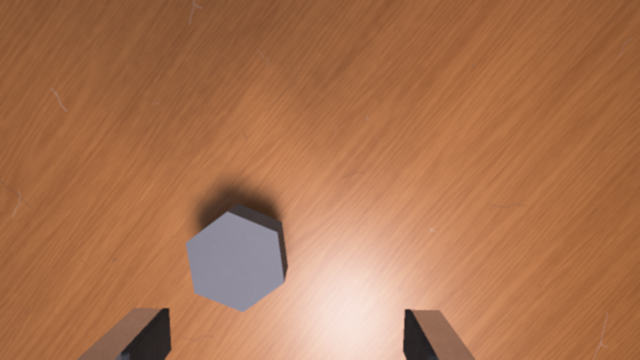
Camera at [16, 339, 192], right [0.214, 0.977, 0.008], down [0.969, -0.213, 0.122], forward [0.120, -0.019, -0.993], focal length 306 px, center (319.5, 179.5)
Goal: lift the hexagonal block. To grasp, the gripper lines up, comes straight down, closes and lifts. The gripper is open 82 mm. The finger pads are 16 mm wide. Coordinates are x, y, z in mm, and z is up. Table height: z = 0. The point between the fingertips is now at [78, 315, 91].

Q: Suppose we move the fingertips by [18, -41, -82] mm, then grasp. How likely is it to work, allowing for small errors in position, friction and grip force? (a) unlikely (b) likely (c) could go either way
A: c

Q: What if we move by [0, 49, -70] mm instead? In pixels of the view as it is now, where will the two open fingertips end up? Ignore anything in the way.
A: [310, 238] and [452, 239]

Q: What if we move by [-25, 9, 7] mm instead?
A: [166, 266] and [422, 268]

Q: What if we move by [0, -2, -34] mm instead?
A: [201, 285] and [378, 286]

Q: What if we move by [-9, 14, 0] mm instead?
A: [202, 295] and [437, 296]
